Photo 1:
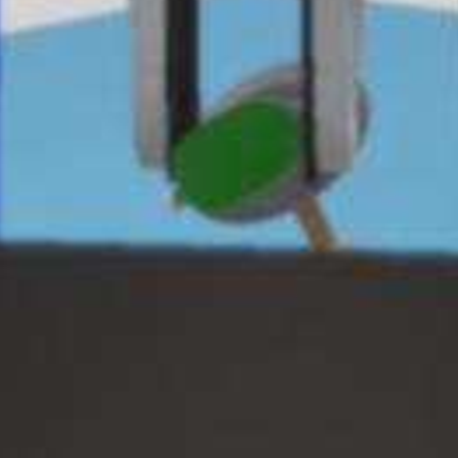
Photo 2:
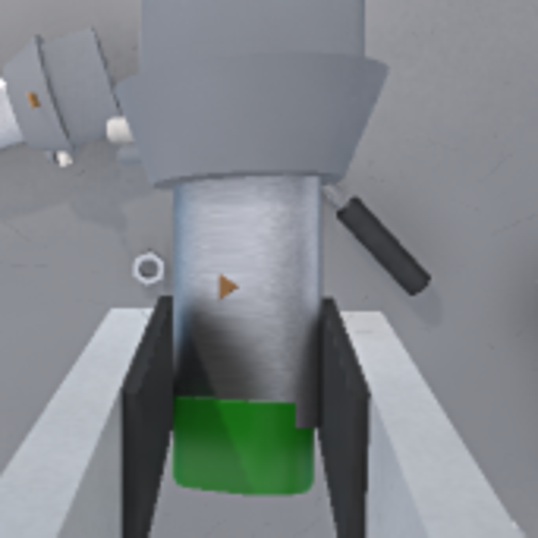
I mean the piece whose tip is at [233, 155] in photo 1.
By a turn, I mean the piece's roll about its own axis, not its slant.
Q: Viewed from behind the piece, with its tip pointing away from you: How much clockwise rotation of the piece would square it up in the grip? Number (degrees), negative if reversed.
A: -29.5

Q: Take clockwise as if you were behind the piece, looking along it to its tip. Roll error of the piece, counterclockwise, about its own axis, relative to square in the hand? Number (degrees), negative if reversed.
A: -29.5
